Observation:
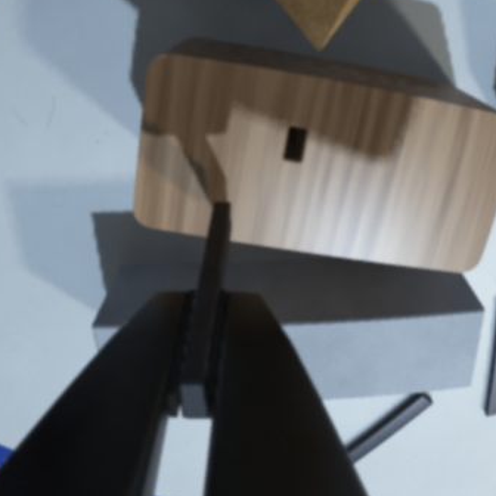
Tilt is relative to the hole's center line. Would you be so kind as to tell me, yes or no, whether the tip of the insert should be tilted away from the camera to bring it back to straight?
Yes
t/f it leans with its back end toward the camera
false
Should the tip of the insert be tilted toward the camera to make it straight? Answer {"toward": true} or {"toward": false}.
{"toward": false}
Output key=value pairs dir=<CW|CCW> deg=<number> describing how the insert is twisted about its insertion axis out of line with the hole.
dir=CCW deg=9.5
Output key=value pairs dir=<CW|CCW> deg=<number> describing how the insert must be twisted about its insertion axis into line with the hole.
dir=CW deg=9.5
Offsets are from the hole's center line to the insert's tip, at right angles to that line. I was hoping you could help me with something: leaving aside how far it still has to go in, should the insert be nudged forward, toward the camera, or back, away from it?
forward
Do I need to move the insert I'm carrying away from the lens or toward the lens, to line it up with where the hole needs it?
I need to move it toward the lens.
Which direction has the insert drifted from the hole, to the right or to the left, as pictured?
It has drifted to the left.
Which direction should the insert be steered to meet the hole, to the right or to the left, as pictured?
It should be steered to the right.
